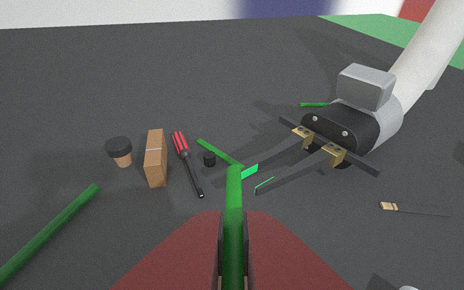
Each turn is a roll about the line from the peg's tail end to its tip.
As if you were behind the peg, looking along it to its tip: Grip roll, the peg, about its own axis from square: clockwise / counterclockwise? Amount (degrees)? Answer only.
Counterclockwise, 17.4°
